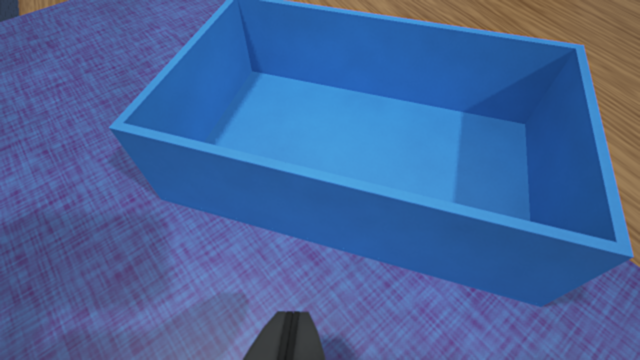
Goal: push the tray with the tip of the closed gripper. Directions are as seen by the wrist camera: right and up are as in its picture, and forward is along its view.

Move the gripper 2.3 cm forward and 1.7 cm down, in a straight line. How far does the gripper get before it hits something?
All the way

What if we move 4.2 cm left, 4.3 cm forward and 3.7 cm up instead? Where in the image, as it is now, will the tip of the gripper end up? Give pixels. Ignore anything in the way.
(206, 193)

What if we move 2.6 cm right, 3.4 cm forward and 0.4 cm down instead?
(363, 294)

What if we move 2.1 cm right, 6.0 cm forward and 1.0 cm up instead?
(346, 248)

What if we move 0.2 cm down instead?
(293, 322)
